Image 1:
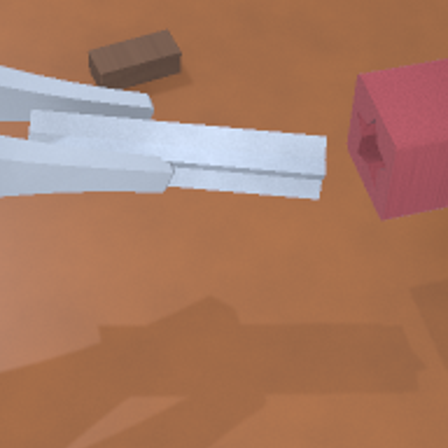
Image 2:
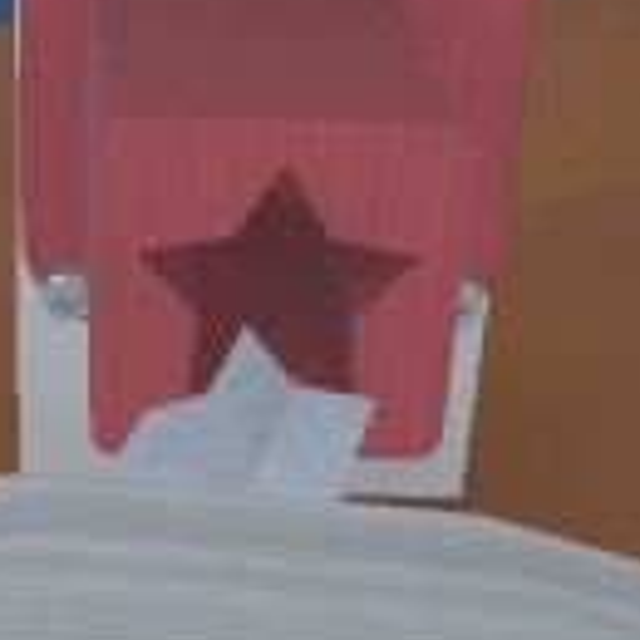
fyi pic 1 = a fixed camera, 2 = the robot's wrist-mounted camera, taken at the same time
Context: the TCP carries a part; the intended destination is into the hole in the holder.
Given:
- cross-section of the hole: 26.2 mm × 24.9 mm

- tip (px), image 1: (321, 165)
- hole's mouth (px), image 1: (370, 147)
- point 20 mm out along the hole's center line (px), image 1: (310, 159)
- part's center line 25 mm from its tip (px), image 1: (243, 158)
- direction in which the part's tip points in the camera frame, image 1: [0.99, 0.09, 0.07]
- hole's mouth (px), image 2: (277, 296)
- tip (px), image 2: (265, 439)
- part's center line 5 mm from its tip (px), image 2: (253, 465)
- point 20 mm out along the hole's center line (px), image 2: (298, 408)
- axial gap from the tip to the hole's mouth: 15 mm
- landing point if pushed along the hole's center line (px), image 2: (252, 355)
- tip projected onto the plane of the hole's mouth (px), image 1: (365, 156)
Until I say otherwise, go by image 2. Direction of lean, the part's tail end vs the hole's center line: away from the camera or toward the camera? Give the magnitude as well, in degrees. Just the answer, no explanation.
toward, 8°
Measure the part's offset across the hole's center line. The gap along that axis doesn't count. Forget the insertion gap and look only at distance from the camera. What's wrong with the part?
Too far from the camera.
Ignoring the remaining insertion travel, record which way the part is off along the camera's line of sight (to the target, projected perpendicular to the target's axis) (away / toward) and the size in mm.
Away, 6 mm
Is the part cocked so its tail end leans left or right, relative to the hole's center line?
left
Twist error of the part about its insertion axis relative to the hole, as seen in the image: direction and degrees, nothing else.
counterclockwise 13°
